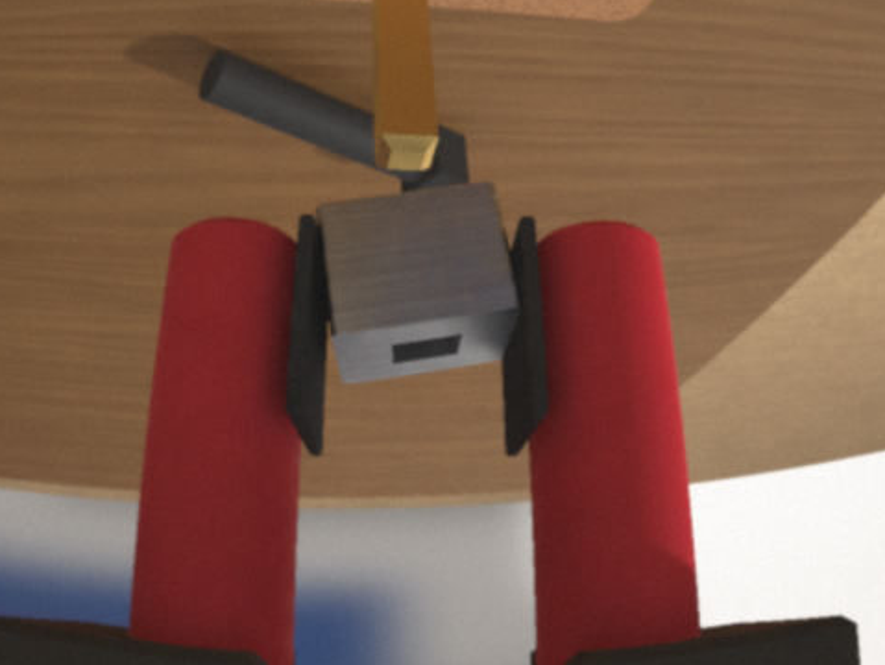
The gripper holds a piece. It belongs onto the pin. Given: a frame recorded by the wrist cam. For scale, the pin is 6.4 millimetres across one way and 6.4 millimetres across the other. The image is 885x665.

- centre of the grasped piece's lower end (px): (404, 230)
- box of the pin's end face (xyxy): [387, 150, 426, 170]
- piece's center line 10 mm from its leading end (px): (420, 316)
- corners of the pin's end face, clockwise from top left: (391, 150), (426, 151), (420, 170), (387, 168)
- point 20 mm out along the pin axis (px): (414, 324)
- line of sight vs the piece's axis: 65°
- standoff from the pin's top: 9 mm
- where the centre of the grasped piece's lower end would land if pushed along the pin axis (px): (401, 160)
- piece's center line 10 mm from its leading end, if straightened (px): (408, 315)
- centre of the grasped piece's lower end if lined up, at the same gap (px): (409, 229)

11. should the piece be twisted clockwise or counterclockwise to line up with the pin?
clockwise

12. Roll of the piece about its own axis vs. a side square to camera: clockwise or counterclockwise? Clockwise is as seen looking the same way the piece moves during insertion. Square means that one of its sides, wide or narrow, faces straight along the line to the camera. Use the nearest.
clockwise

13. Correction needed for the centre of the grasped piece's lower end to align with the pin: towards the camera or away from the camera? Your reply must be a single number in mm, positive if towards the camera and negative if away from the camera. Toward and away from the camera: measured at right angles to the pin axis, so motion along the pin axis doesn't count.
0

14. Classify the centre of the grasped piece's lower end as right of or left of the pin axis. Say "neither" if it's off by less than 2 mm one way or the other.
neither

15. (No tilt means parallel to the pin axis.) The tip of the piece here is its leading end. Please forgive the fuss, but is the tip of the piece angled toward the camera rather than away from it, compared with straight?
Yes

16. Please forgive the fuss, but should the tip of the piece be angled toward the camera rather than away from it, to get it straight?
No

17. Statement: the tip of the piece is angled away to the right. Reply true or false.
false
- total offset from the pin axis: 1 mm
